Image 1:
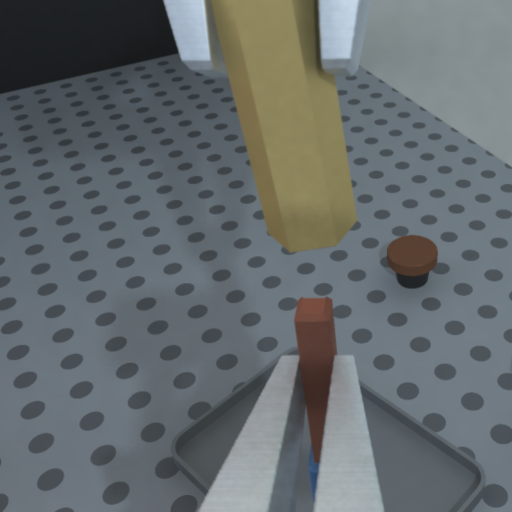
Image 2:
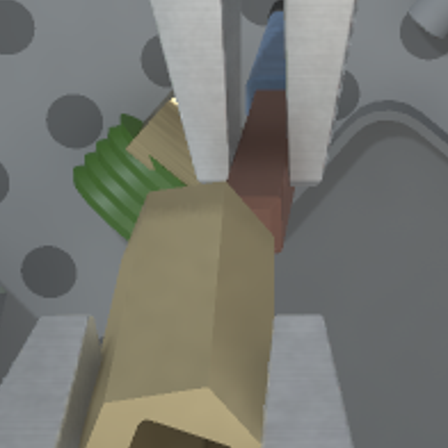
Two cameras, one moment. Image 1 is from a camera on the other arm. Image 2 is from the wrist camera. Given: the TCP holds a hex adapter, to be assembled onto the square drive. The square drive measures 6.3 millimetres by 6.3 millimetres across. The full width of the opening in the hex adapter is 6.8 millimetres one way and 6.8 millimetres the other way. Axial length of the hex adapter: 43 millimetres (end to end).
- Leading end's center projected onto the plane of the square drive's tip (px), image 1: (323, 328)
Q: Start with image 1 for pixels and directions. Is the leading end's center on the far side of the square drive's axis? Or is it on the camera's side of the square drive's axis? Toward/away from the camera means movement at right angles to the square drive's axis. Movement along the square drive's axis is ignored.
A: Camera's side
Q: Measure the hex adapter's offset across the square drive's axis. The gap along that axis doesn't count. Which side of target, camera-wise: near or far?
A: Near.
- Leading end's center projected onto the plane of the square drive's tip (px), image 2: (223, 171)
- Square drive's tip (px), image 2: (250, 228)
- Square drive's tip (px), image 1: (312, 305)
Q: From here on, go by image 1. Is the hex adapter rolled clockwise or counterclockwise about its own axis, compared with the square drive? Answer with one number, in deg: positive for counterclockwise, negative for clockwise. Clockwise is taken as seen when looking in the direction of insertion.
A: -23
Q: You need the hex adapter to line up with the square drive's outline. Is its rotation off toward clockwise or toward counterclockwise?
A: It's off toward clockwise.
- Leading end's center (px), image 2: (198, 246)
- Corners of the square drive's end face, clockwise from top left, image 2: (224, 205), (275, 205), (276, 252), (226, 252)
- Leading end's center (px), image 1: (313, 228)
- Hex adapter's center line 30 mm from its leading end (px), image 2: (181, 392)
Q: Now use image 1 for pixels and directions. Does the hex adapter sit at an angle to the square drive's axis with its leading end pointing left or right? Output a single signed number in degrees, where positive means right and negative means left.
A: 5
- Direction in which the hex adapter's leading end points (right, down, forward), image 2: [-0.09, -0.28, 0.95]
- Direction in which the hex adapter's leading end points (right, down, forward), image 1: [0.09, 0.81, 0.58]
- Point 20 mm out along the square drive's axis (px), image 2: (230, 306)
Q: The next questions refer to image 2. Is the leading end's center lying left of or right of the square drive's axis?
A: Left
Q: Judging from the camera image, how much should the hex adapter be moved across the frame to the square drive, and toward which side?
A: 4 mm toward the right
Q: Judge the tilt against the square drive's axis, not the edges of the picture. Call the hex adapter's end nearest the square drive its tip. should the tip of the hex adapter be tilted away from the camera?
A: no
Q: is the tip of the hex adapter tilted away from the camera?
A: yes
